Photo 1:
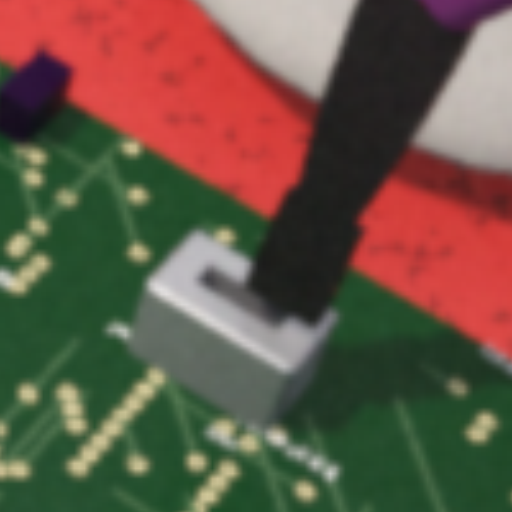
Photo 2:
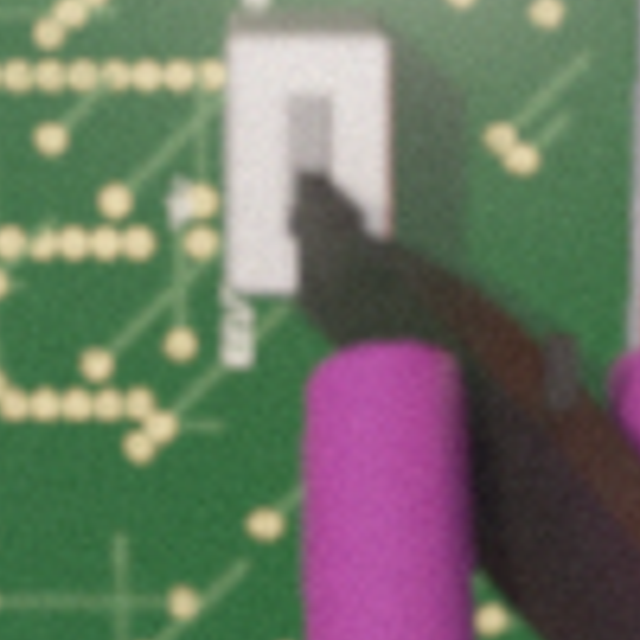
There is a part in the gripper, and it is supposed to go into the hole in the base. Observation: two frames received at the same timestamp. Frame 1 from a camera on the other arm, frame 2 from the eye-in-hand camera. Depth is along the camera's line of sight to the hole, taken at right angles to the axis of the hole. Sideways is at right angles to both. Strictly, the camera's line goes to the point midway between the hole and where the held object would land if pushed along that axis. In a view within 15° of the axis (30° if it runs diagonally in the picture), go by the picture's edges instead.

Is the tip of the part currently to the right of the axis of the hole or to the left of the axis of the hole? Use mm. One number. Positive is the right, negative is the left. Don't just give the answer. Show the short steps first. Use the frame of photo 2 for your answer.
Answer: Leading end at [307, 233], hole at [309, 166]
Gap along the axis ≈ 2.0 mm
Pushed straight in, it lands at [306, 225]
Its miss has a component of 2.1 px to the left
Scale that way ≈ 16.43 px/mm
Offset = 2.1 / 16.43 = 0.1 mm
Answer: -0.1

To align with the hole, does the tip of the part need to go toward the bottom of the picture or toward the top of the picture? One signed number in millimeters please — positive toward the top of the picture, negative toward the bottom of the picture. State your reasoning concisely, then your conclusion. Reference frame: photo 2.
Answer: Leading end at [307, 233], hole at [309, 166]
Gap along the axis ≈ 2.0 mm
Pushed straight in, it lands at [306, 225]
Its miss has a component of 59.2 px toward the bottom of the picture
Scale that way ≈ 16.0 px/mm
Offset = 59.2 / 16.0 = 3.7 mm
Answer: +3.7

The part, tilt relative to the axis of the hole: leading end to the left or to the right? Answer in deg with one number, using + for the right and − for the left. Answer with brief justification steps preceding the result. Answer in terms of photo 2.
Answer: Leading end at [307, 233]
50 mm back along its center line: [547, 501]
If it were straight, that would be at [328, 503]
The difference has a component of 221.1 px to the right
At about 22.32 px/mm, that's 221.1 / 22.32 = 9.9 mm
Its rear end leans asin(9.9 / 50) = 11° that way, so its leading end points to the left
Answer: -11

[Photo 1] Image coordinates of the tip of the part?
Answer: [281, 304]

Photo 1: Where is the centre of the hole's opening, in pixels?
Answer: [243, 297]

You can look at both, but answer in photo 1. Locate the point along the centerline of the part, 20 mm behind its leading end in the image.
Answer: [358, 139]

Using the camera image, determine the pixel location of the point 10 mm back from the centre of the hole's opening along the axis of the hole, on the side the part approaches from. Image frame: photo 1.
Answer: [269, 227]

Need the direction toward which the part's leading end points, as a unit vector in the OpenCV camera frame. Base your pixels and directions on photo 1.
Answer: [-0.24, 0.81, 0.54]

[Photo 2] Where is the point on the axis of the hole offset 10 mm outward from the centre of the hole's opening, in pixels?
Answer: [312, 204]

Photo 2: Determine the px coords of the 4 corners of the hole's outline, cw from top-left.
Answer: [284, 92], [334, 92], [333, 240], [284, 240]

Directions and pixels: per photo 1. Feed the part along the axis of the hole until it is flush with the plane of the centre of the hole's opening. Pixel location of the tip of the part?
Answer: [276, 318]
